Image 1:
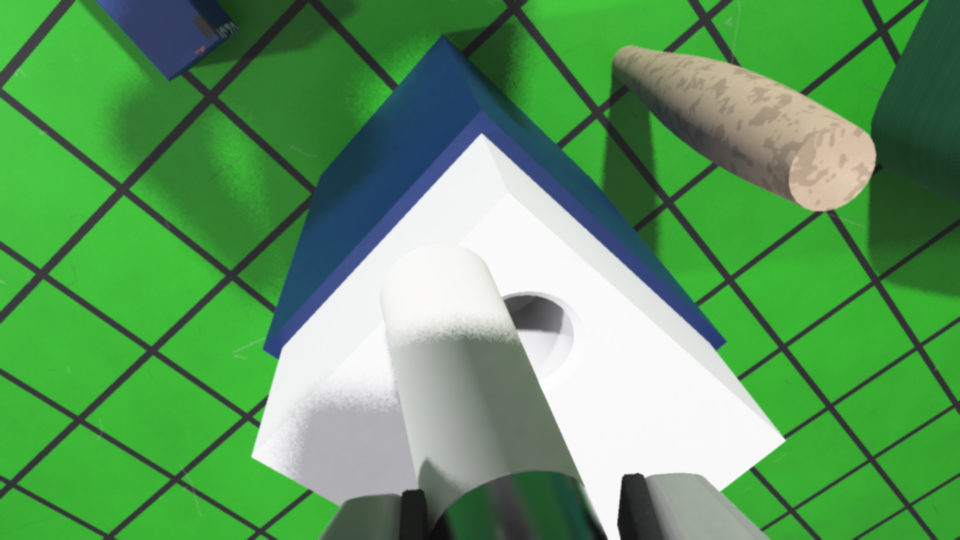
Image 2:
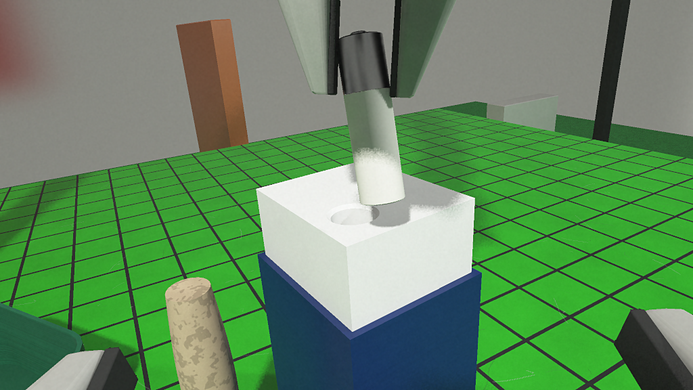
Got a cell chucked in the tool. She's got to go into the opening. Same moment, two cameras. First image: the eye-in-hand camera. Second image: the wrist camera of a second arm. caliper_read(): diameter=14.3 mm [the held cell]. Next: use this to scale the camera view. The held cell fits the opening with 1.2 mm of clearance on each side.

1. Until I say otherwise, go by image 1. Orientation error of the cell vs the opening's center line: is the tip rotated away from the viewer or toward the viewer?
toward

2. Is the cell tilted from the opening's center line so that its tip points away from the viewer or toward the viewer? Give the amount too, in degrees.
11° toward

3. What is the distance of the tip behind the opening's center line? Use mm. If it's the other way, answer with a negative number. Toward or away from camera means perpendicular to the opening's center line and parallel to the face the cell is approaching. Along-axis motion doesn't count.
-20

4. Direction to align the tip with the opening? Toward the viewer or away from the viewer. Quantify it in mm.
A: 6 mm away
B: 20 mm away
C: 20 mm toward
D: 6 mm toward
B

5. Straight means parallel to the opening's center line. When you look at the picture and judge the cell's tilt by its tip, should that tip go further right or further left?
The tip should go further right.

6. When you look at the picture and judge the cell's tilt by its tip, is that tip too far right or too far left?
The tip is too far left.
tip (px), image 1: (436, 289)
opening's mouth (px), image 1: (524, 346)
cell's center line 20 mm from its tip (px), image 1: (473, 406)
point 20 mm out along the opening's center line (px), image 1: (550, 429)
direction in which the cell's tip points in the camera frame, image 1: [-0.24, -0.59, 0.77]
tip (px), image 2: (382, 200)
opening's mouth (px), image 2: (352, 213)
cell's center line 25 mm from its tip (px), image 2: (371, 121)
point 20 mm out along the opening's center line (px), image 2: (349, 161)
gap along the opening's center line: 13 mm
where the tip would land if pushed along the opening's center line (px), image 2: (383, 236)
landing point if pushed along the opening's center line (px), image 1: (431, 248)
